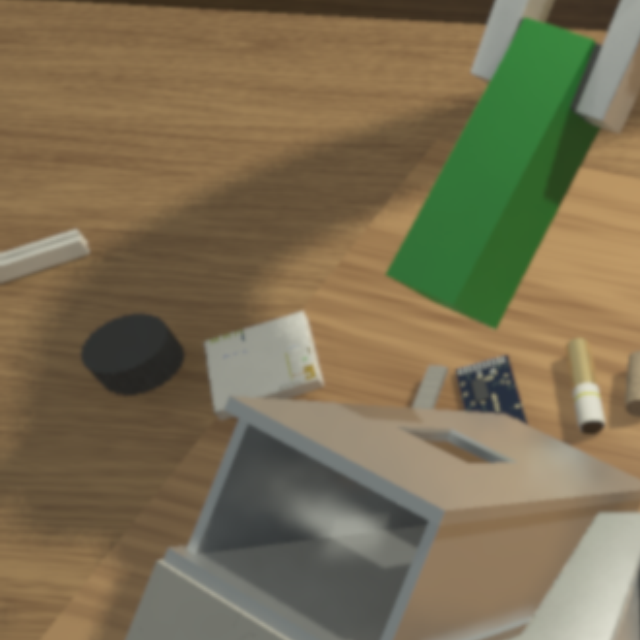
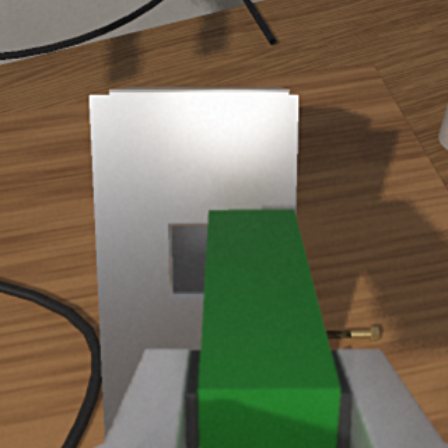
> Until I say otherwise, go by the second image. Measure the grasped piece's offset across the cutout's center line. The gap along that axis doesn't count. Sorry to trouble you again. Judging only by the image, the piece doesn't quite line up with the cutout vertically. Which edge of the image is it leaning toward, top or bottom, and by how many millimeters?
Top, 13.7 mm
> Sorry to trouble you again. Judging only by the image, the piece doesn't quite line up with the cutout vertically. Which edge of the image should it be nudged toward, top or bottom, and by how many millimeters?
Bottom, 13.7 mm
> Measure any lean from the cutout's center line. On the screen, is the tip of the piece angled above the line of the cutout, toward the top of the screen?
Yes
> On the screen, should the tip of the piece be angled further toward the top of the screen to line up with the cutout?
No
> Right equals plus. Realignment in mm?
-13.8 mm
